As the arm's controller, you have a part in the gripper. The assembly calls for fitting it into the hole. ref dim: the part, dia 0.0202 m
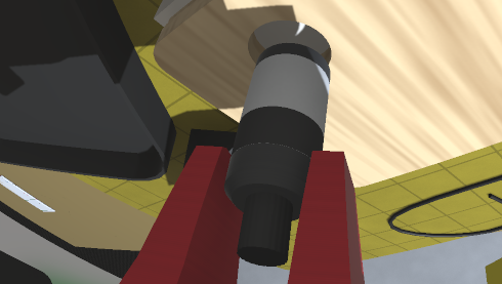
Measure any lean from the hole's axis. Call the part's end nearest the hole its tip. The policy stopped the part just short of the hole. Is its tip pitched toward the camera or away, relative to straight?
Its tip is pitched away from the camera.
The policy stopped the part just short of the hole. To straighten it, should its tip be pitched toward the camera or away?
Its tip should be pitched toward the camera.
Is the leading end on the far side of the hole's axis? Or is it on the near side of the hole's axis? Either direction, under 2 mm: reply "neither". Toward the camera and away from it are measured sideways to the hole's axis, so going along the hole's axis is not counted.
far side
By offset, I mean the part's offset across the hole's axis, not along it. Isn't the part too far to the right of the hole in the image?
Yes
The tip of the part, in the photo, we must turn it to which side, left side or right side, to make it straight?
left
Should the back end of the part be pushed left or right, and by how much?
Right, 2°
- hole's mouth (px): (289, 51)
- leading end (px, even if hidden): (294, 67)
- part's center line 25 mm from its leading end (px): (279, 141)
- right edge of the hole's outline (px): (330, 59)
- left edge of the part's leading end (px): (264, 61)
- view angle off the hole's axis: 48°
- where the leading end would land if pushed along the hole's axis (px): (295, 61)
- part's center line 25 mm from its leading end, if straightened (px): (281, 147)
